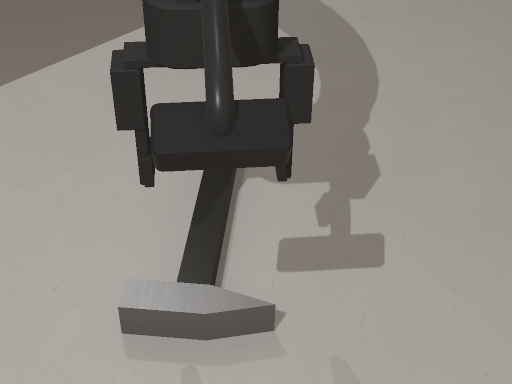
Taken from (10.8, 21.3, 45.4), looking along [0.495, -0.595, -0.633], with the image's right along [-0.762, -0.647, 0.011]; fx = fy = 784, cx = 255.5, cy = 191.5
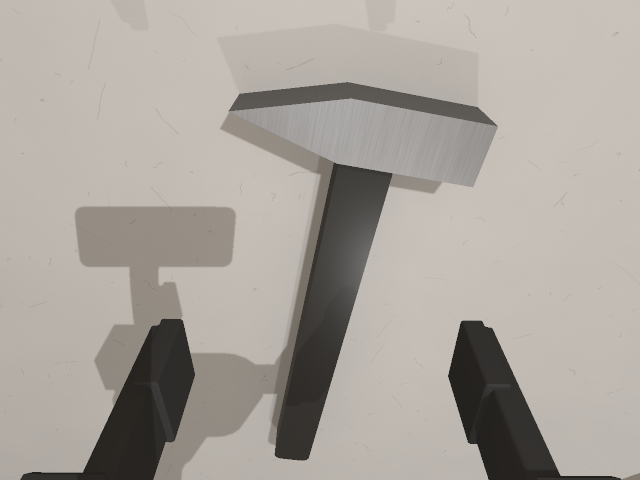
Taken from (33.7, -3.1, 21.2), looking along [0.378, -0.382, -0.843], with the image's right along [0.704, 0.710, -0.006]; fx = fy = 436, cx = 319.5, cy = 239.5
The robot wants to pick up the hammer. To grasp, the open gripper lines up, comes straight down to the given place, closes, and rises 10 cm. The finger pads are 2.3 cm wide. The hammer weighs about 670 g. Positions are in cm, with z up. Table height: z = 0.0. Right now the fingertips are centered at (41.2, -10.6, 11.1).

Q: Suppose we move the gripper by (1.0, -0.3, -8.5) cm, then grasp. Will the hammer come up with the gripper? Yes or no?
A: No

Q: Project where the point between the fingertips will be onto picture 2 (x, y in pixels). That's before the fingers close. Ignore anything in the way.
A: (332, 234)

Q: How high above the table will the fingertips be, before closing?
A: 2.6 cm

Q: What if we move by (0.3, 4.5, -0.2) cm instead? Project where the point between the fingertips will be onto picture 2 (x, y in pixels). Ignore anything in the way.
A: (438, 271)

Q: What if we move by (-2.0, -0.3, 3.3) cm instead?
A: (256, 412)
